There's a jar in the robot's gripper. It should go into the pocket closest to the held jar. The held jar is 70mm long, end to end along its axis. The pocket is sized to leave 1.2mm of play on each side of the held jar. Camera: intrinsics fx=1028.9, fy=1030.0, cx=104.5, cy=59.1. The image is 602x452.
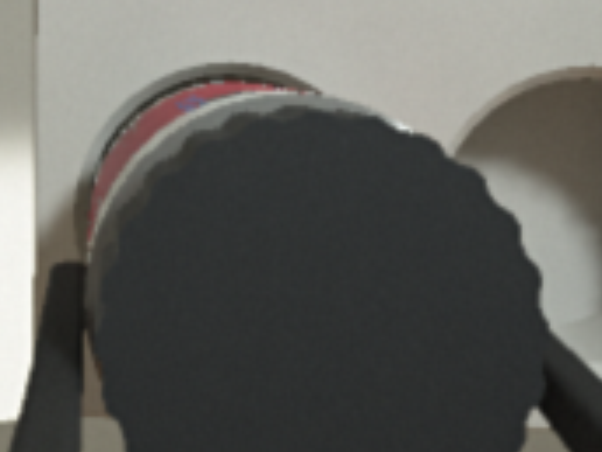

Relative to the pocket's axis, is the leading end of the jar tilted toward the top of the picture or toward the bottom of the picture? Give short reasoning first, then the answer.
Leading end at (226,218)
50 mm back along its center line: (282,288)
If it were straight, that would be at (256,310)
The difference has a component of 21.6 px toward the top of the picture
At about 8.96 px/mm, that's 21.6 / 8.96 = 2.4 mm
Its rear end leans asin(2.4 / 50) = 3° that way, so its leading end points toward the bottom of the picture
So: Down
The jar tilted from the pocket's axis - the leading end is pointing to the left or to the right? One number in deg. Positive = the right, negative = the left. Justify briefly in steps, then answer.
Leading end at (226,218)
50 mm back along its center line: (282,288)
If it were straight, that would be at (256,310)
The difference has a component of 26.4 px to the right
At about 9.12 px/mm, that's 26.4 / 9.12 = 2.9 mm
Its rear end leans asin(2.9 / 50) = 3° that way, so its leading end points to the left
So: -3
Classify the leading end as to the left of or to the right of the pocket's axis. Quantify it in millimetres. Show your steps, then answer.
Leading end at (226,218), pocket at (228,218)
Gap along the axis ≈ 1.6 mm
Pushed straight in, it lands at (225,216)
Its miss has a component of 3.1 px to the left
Scale that way ≈ 6.26 px/mm
Offset = 3.1 / 6.26 = 0.5 mm
So: Left, 0.5 mm
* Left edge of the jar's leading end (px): (102,218)
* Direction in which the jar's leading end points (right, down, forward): [-0.01, 0.00, 1.00]
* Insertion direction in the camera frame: [0.05, -0.05, 1.00]
